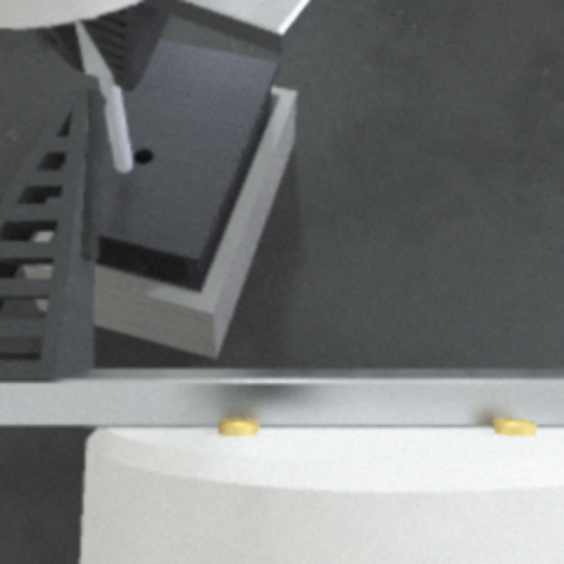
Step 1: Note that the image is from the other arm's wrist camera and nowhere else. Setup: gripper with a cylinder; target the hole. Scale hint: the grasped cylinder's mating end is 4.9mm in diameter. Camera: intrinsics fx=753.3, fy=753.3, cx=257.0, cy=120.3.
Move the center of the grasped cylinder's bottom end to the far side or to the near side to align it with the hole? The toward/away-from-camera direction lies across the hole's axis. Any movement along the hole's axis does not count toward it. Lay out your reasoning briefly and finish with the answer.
Bottom at [125, 172], hole at [143, 156]
Gap along the axis ≈ 1.2 mm
Pushed straight in, it lands at [125, 175]
Its miss has a component of 15.3 px to the near side
Scale that way ≈ 2.51 px/mm
Offset = 15.3 / 2.51 = 6.1 mm
Final answer: Far side

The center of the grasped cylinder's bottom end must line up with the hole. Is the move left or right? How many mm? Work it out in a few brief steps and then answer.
Bottom at [125, 172], hole at [143, 156]
Gap along the axis ≈ 1.2 mm
Pushed straight in, it lands at [125, 175]
Its miss has a component of 20.4 px left
Scale that way ≈ 3.42 px/mm
Offset = 20.4 / 3.42 = 6.0 mm
Final answer: Right, 6.0 mm
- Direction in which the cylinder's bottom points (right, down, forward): [0.00, 0.72, 0.70]
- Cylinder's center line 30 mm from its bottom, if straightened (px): [111, 98]
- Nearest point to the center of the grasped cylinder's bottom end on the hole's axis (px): [143, 153]
